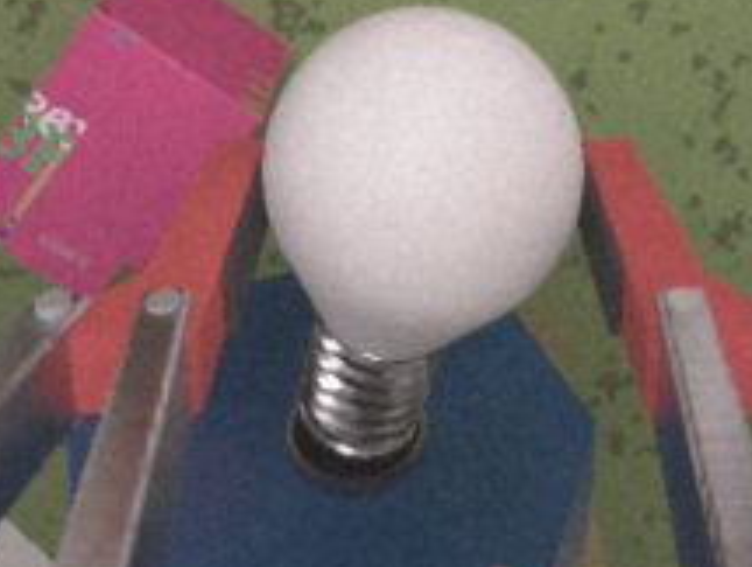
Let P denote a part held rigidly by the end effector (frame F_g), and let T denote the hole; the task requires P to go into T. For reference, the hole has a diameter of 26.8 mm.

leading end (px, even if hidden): x=357, y=407
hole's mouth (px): x=356, y=424
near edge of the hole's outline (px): x=358, y=478
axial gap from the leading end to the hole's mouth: 7.2 mm
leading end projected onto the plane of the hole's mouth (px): x=358, y=435
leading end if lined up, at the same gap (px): x=356, y=396
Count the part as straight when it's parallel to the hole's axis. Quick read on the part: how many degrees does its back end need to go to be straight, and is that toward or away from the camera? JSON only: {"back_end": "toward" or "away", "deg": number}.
{"back_end": "away", "deg": 4}
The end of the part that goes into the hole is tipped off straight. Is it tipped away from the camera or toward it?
away
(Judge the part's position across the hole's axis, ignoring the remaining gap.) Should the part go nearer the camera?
No
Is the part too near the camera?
Yes
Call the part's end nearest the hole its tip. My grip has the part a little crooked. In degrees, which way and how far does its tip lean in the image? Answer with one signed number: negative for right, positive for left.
13°
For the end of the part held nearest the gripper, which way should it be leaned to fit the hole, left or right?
left
